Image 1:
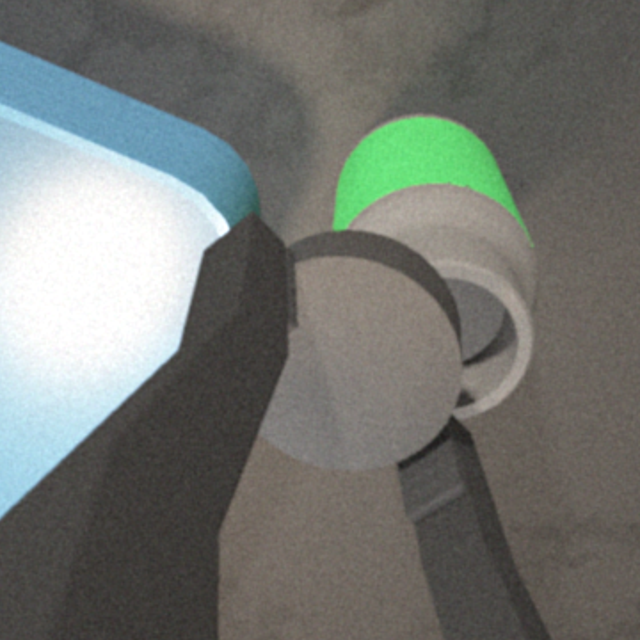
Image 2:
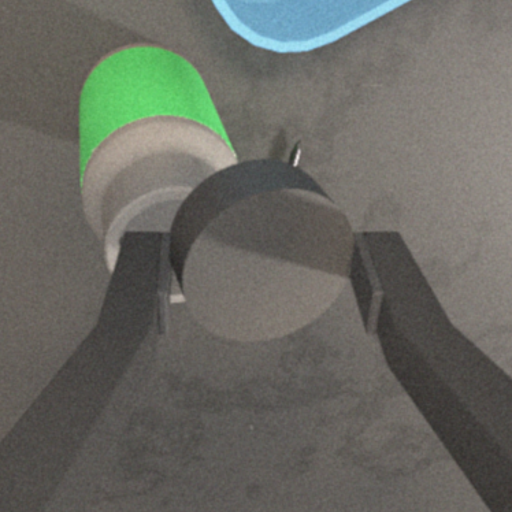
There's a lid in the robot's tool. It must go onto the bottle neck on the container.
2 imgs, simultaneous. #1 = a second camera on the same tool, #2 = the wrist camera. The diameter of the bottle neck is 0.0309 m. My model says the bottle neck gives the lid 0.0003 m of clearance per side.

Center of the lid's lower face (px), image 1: (350, 333)
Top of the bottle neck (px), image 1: (441, 346)
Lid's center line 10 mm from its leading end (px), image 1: (343, 360)
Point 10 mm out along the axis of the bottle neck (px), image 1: (445, 375)
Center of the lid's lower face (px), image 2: (250, 235)
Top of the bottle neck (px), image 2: (175, 249)
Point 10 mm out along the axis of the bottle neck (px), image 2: (181, 276)
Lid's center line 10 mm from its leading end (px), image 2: (266, 261)
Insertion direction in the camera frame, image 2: [-0.15, -0.52, 0.84]
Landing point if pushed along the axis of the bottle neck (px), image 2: (241, 214)
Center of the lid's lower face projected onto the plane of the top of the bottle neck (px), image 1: (351, 310)
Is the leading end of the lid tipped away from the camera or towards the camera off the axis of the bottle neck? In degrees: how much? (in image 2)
0°
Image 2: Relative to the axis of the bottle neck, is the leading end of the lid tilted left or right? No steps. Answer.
Left
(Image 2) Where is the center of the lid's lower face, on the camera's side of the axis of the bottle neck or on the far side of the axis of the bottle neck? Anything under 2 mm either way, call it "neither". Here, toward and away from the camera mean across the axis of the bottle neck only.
Camera's side
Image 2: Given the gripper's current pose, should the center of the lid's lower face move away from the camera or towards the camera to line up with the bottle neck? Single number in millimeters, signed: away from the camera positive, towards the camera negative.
4
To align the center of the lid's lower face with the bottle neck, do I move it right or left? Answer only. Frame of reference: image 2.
Left
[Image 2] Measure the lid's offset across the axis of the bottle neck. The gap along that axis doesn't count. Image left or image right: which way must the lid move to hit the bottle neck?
Image left
